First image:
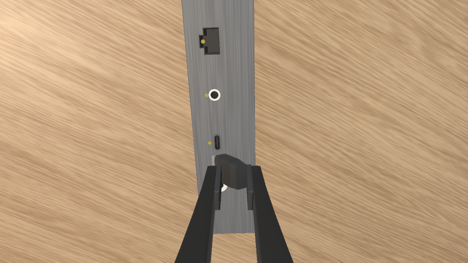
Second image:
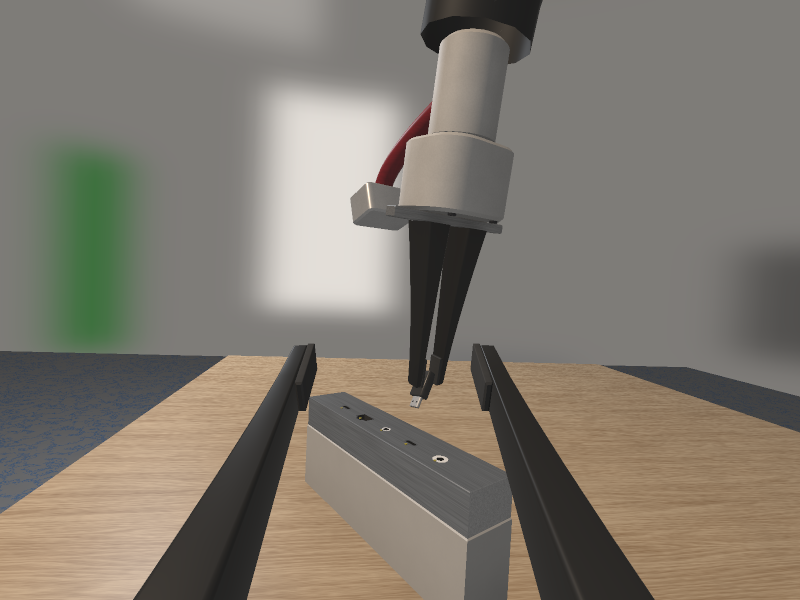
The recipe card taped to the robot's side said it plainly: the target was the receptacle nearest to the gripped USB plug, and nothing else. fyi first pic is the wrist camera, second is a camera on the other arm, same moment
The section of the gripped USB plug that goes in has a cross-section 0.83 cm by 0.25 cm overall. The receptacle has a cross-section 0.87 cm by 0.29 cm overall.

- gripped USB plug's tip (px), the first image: x=214, y=163
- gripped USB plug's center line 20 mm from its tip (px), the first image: x=235, y=173
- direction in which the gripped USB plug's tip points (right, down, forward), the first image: [-0.52, -0.14, 0.84]
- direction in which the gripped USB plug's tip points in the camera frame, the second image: [-0.39, 0.83, -0.39]
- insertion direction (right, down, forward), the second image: [-0.05, 1.00, 0.04]

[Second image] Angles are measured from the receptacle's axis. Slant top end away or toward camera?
toward
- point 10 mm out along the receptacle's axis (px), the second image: x=411, y=427

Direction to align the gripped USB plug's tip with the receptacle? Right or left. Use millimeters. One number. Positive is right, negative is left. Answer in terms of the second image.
-1
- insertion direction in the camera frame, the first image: [0.00, -0.33, 0.95]
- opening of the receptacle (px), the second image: x=410, y=442
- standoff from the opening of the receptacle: 24 mm
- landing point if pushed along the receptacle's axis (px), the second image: x=412, y=443
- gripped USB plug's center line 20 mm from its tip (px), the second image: x=425, y=378

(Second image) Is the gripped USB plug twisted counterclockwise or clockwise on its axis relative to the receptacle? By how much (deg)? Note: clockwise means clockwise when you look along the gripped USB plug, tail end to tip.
clockwise, 1.9°
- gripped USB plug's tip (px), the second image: x=414, y=407

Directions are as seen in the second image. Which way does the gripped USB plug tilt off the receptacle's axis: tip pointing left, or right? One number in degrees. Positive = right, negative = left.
-18.7

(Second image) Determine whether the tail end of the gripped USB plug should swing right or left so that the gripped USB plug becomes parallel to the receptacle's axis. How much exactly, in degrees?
left, 18.7°

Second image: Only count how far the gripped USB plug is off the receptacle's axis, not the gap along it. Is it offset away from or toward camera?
Toward

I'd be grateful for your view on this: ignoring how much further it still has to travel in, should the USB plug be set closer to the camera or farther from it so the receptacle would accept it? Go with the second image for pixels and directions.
farther
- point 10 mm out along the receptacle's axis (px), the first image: x=216, y=149
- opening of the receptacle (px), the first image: x=217, y=142
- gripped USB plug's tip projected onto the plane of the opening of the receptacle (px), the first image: x=217, y=144
